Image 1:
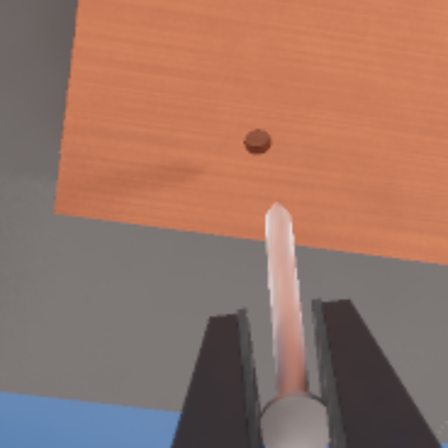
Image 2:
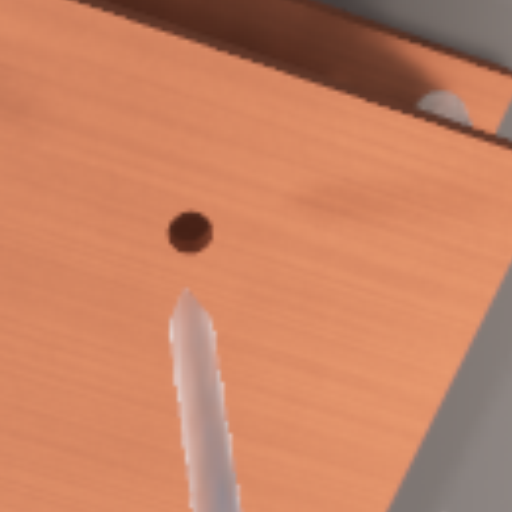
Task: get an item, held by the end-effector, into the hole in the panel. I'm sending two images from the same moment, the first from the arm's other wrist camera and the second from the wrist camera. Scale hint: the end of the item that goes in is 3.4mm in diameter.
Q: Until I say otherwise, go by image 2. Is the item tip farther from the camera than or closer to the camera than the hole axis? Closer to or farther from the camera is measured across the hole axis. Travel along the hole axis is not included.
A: closer
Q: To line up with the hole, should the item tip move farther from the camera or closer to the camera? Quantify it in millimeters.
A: farther, 2.0 mm
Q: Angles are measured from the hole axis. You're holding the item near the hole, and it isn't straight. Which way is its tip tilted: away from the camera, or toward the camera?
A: toward
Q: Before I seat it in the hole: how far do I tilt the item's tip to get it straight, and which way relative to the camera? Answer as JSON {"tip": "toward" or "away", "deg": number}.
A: {"tip": "away", "deg": 5.5}
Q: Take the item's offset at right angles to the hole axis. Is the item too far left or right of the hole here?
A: left
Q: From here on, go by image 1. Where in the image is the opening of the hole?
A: [257, 142]
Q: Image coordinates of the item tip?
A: [276, 203]
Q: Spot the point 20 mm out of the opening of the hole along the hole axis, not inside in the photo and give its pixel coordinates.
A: [267, 212]
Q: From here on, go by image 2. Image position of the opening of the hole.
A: [190, 232]
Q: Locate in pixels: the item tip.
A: [185, 290]
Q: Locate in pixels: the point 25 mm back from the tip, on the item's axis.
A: [211, 477]
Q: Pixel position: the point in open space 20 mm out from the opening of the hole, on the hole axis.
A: [205, 343]
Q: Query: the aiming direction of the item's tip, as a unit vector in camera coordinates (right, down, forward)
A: [-0.04, -0.68, 0.73]
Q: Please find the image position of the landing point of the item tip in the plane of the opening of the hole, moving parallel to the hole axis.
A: [175, 212]
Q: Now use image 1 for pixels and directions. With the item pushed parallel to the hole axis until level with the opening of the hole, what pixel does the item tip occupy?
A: [269, 152]
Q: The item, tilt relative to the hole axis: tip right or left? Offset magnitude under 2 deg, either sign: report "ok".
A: ok
